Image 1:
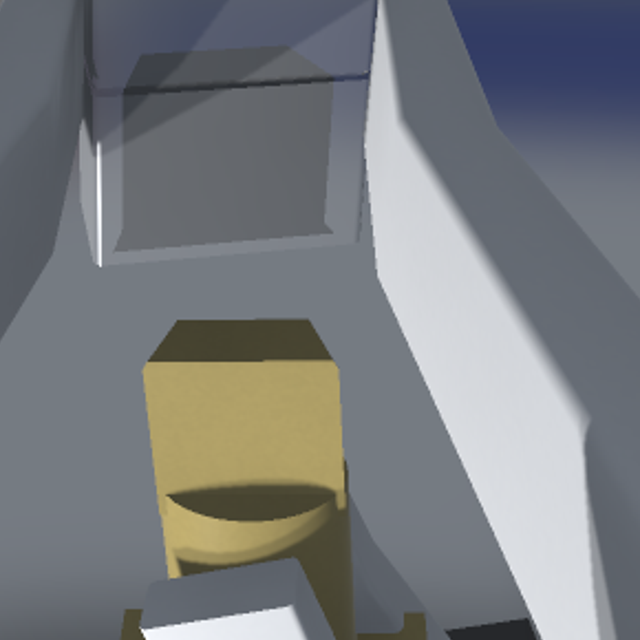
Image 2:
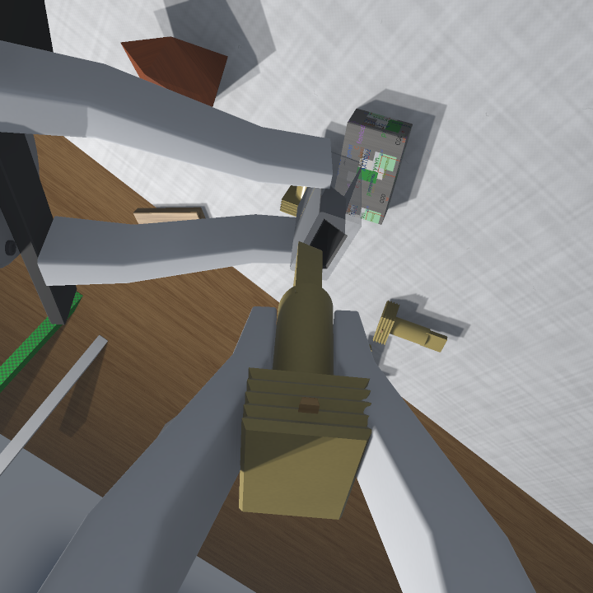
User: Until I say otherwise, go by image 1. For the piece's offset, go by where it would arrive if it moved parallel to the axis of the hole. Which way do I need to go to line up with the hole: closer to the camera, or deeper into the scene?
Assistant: Deeper into the scene.
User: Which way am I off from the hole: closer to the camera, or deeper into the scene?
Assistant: Closer to the camera.
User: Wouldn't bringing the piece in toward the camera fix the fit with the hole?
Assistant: No
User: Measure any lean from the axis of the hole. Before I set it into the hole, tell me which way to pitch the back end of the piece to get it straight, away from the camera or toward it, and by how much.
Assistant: Toward the camera by 2°
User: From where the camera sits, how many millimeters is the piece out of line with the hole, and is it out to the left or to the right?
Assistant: 2.9 mm, to the right
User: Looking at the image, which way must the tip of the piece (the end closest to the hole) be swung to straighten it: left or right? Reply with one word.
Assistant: right
